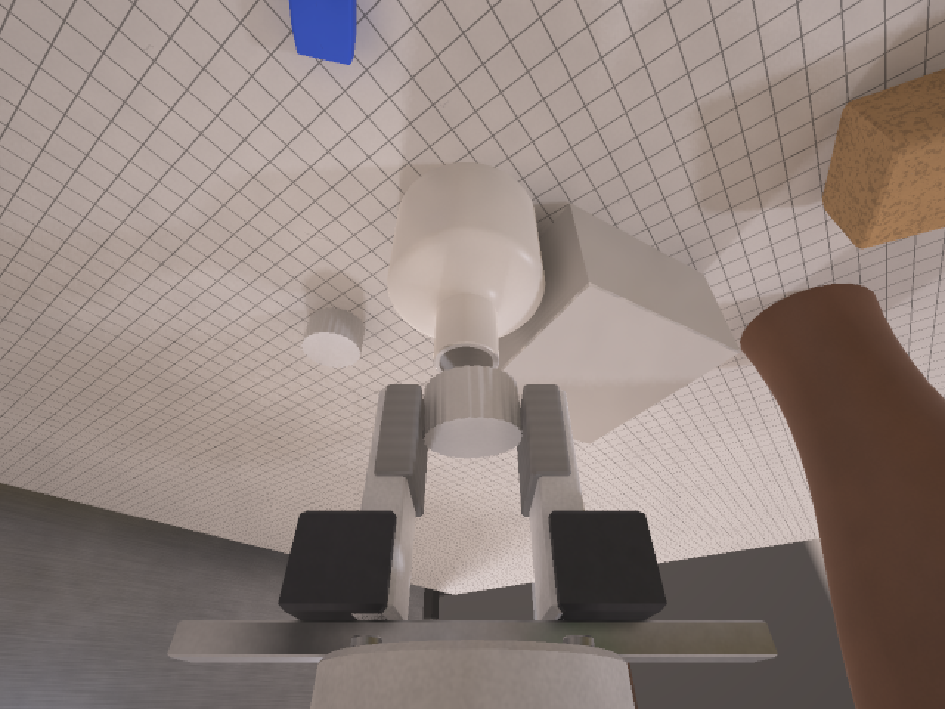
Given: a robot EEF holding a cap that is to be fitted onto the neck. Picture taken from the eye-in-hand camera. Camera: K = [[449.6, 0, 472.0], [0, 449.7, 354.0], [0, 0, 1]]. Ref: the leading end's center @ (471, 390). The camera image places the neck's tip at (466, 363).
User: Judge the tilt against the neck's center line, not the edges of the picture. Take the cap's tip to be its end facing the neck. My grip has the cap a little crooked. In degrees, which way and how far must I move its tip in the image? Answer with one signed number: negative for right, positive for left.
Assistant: -2°

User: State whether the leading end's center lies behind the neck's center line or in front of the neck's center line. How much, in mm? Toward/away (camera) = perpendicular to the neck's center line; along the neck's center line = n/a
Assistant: 1.0 mm behind

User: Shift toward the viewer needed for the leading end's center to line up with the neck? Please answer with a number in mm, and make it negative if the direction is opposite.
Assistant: 1.0

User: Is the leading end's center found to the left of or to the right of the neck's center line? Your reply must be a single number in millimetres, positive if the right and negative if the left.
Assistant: 1.3

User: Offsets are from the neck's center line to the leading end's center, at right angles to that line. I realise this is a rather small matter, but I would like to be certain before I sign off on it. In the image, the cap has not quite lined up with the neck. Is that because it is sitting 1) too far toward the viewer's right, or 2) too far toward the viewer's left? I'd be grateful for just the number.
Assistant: 1

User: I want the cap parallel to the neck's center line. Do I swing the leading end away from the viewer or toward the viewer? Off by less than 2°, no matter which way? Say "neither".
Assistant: away

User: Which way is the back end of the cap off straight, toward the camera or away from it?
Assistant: Away from the camera, by 4°.
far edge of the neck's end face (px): (466, 382)
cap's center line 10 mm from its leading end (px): (472, 424)
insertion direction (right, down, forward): [-0.01, -0.79, 0.62]
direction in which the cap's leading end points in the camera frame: [-0.04, -0.82, 0.57]
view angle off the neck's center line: 53°
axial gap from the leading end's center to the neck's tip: 8.6 mm
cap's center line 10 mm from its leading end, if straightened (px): (471, 422)
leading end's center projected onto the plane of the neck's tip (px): (470, 365)
